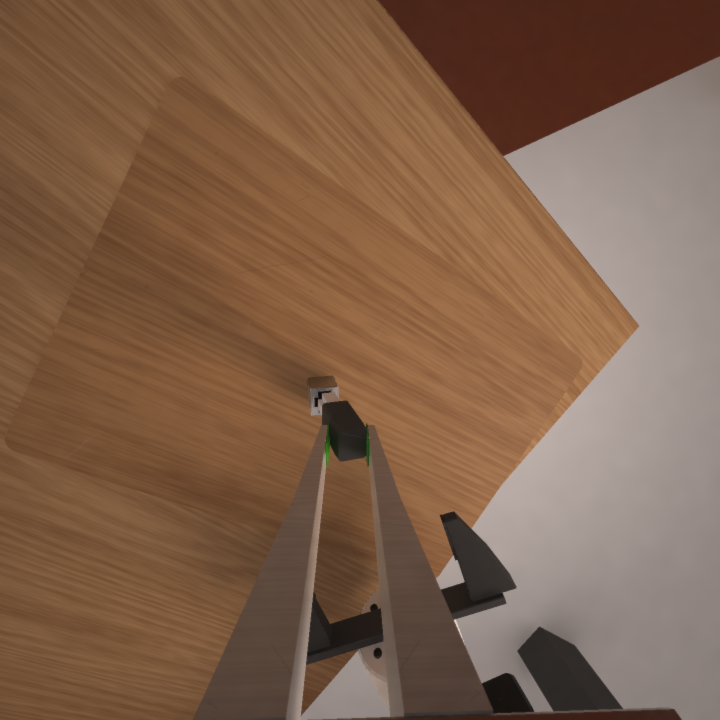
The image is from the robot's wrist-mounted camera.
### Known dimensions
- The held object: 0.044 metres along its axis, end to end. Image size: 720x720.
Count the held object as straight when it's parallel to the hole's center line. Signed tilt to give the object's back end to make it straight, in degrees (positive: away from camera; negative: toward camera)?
-3.0°
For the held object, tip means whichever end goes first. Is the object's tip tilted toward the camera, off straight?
Yes.
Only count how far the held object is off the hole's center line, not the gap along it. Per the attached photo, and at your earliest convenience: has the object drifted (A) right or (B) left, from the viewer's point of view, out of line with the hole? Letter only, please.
A
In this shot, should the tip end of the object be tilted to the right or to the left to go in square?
It should be tilted to the right.
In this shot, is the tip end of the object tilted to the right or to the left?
It's tilted to the left.
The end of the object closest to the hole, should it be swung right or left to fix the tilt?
It should be swung right.
